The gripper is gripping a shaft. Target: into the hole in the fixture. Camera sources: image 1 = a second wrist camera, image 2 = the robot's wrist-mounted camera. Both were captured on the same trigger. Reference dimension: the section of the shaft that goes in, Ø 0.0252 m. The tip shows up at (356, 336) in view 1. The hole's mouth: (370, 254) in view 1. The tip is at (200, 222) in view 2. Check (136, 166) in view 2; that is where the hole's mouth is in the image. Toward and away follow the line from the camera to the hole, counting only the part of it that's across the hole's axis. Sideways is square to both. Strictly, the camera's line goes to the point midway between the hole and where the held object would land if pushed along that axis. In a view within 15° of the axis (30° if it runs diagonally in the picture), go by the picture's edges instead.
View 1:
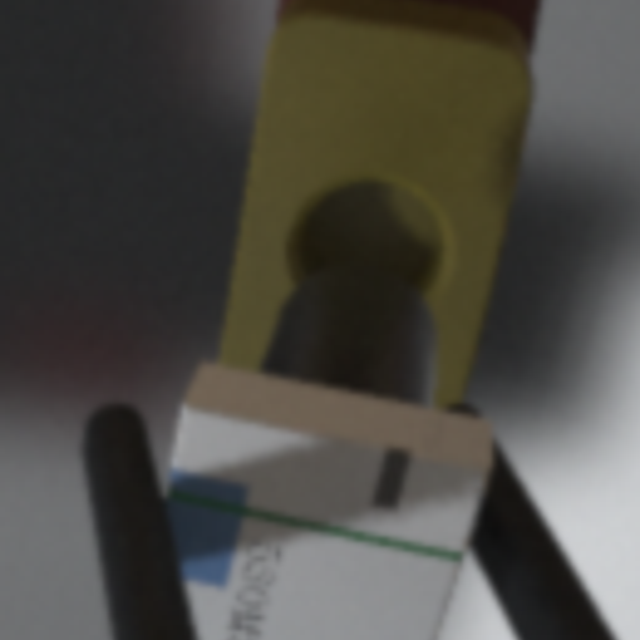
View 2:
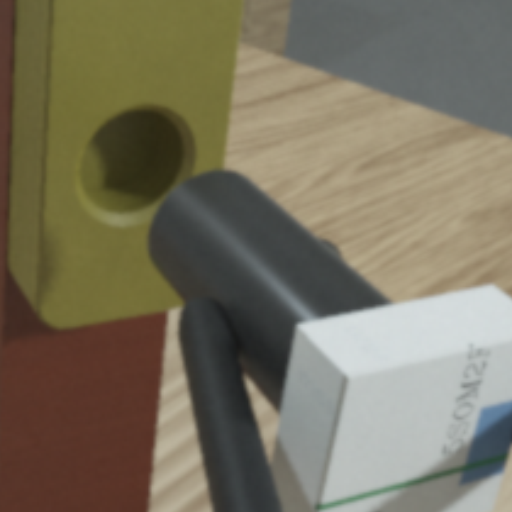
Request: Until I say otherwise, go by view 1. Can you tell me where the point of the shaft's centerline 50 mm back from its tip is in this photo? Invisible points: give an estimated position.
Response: (318, 509)
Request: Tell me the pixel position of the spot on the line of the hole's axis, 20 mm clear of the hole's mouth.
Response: (362, 306)
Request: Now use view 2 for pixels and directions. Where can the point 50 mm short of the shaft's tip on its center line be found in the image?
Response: (368, 391)
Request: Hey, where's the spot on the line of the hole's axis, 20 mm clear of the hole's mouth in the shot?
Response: (180, 207)
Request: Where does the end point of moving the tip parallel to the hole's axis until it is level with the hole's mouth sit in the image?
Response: (137, 161)
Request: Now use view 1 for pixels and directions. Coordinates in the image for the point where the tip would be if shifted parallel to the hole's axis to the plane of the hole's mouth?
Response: (369, 260)
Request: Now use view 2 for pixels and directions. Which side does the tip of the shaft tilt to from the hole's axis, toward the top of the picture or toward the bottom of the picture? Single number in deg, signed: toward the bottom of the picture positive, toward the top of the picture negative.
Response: -1
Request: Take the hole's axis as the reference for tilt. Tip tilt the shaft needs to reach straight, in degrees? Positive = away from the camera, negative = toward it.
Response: +2°
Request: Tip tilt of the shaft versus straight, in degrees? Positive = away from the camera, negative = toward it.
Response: -2°
